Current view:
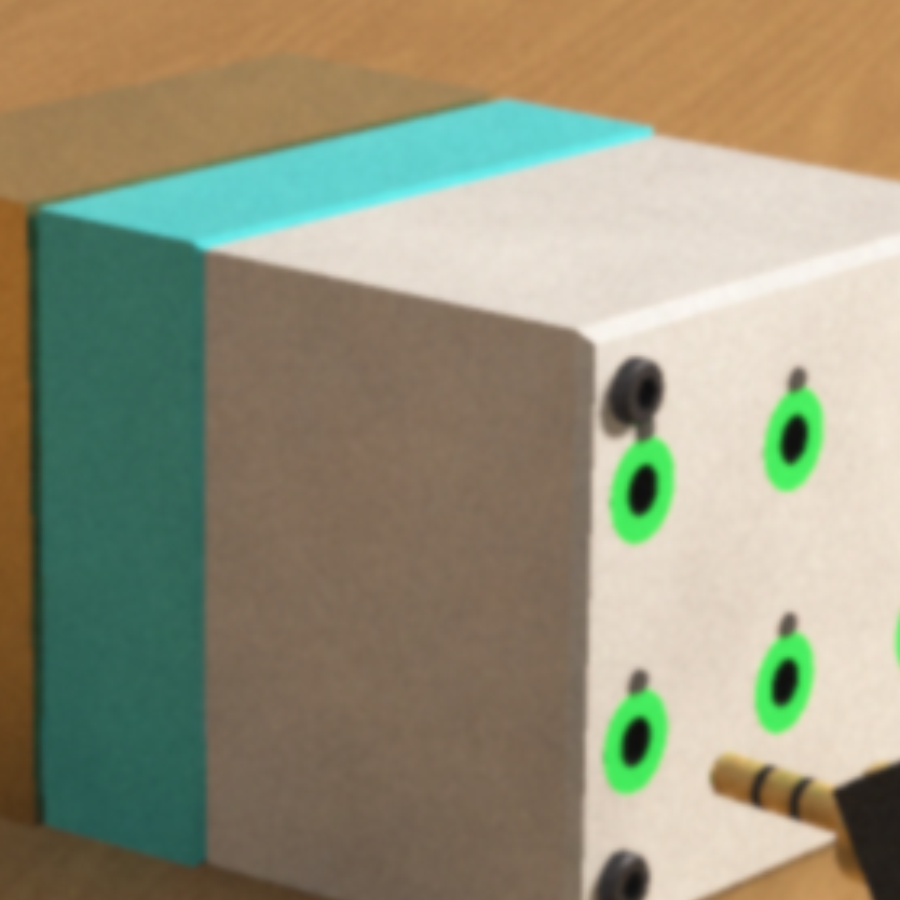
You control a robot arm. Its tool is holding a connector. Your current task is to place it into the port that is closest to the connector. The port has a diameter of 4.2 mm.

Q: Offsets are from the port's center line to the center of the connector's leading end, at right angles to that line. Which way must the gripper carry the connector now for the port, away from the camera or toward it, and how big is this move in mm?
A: Away from the camera, 1.9 mm.

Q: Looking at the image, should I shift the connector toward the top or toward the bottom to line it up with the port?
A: Shift it toward the top of the image.

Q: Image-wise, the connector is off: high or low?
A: Low

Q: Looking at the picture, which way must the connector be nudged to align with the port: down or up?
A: Up

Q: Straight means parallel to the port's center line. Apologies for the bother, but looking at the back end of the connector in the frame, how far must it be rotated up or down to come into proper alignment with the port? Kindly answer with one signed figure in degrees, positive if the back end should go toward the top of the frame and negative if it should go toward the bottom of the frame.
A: +3°

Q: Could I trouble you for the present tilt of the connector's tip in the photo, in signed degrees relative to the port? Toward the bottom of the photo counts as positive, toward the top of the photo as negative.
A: -3°

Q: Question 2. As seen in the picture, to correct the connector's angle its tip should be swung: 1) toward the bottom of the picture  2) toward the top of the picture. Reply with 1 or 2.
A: 1
